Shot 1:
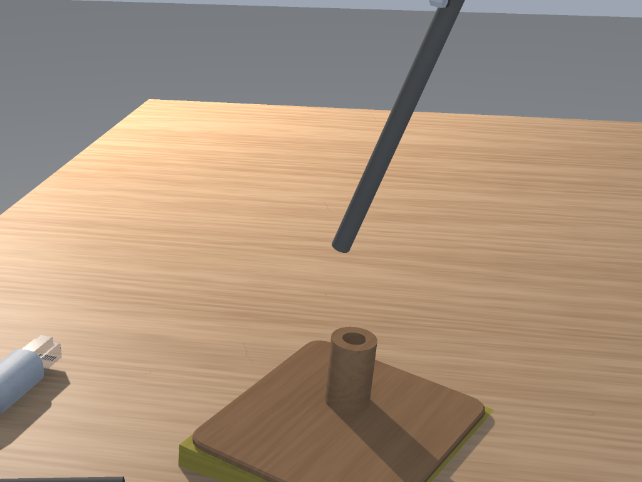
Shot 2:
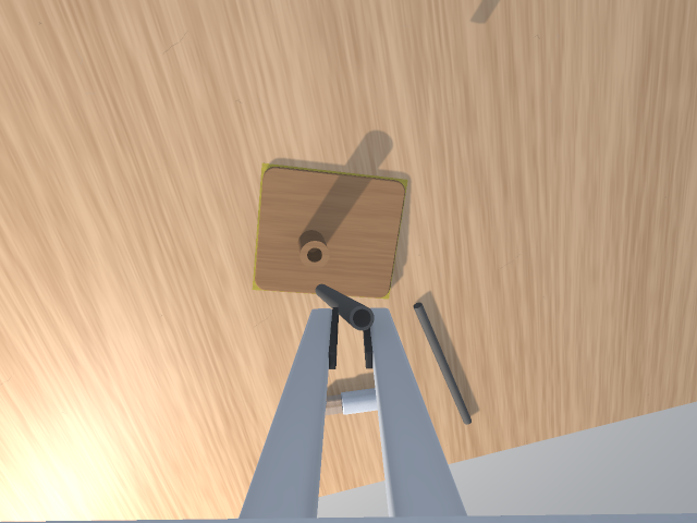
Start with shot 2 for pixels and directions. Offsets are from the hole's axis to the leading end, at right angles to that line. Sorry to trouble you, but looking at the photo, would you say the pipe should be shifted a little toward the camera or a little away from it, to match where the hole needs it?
toward
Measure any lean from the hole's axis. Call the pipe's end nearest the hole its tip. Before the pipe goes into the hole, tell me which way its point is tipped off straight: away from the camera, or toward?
Away
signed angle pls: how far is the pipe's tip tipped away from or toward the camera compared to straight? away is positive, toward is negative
+16.4°
